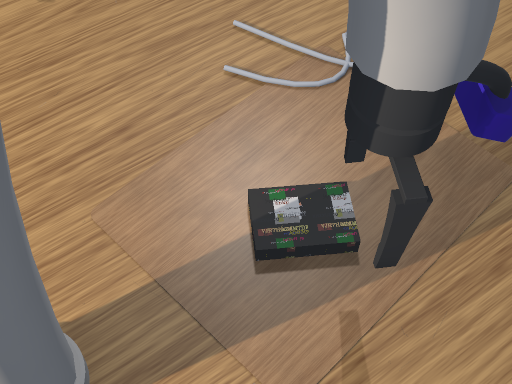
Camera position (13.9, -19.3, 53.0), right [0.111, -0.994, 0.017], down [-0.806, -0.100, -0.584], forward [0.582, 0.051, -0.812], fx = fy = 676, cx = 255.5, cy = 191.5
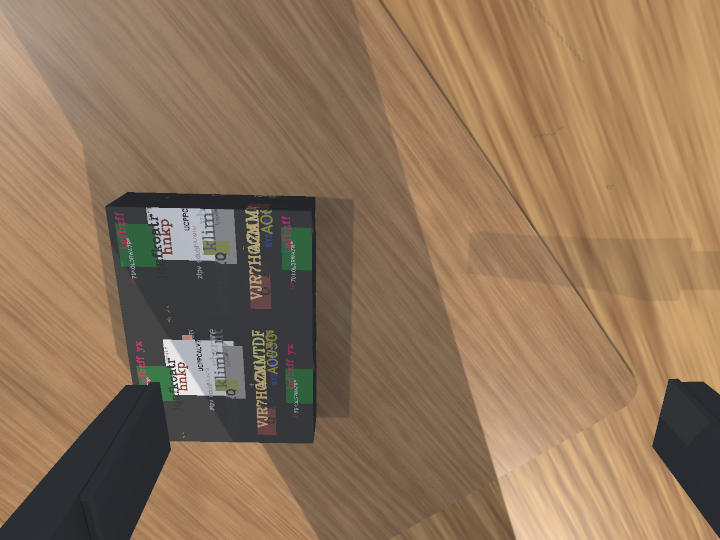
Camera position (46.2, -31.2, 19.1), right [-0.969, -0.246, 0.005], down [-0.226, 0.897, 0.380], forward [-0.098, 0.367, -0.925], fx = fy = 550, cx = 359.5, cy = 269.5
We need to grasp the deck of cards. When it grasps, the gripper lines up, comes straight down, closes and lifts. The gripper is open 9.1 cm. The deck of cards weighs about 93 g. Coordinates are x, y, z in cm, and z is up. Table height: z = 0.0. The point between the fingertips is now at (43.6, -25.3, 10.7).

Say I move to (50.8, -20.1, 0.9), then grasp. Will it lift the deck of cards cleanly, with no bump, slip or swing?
No

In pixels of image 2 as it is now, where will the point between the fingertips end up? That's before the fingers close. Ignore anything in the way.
(164, 324)

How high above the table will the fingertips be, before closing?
0.9 cm

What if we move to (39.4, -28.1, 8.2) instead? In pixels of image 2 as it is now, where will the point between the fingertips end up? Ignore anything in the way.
(626, 276)

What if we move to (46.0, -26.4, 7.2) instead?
(313, 261)
